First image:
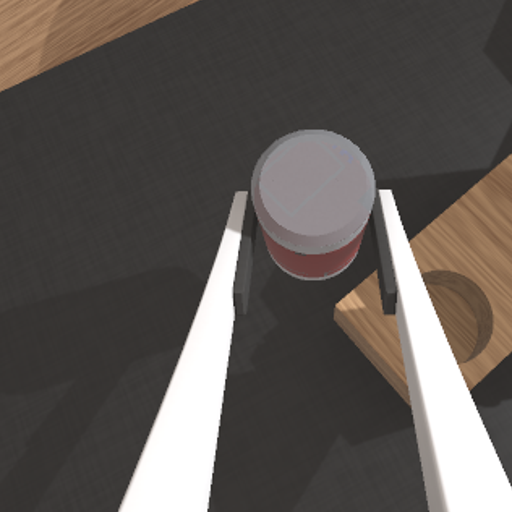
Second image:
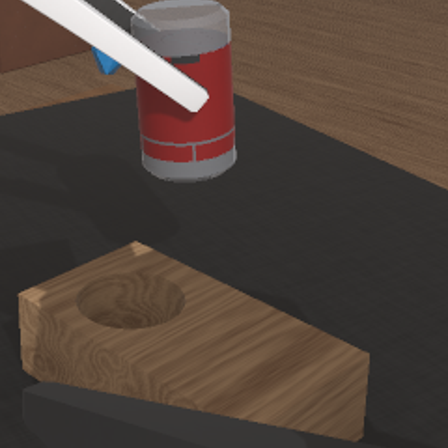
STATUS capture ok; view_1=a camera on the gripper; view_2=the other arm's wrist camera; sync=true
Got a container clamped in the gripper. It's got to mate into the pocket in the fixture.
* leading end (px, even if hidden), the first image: [312, 234]
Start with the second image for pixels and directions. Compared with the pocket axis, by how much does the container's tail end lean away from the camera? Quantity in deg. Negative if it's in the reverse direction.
-1
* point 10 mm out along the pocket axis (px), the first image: [451, 309]
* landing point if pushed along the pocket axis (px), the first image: [313, 254]
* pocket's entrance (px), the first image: [444, 316]
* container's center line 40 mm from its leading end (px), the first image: [312, 192]
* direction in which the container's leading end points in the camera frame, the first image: [0.08, 0.30, 0.95]
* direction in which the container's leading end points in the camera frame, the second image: [0.09, 0.93, 0.36]
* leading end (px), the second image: [189, 165]
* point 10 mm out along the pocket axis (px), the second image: [130, 264]
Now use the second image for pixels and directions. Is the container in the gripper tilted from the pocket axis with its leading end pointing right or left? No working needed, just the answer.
right
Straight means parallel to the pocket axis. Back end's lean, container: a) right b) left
b
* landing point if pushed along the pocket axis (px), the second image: [188, 229]
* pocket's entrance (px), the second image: [130, 299]
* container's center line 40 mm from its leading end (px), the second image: [180, 30]
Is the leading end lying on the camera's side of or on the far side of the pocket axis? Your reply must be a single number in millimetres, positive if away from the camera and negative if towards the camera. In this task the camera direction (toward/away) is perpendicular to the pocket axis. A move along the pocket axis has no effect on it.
+40.0
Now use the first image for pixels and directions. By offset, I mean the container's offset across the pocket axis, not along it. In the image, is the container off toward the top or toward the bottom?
Top
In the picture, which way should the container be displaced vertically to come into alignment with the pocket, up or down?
Down
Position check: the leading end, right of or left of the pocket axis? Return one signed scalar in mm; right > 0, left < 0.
-38.2
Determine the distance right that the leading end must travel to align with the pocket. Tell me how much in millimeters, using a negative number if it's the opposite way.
+38.2
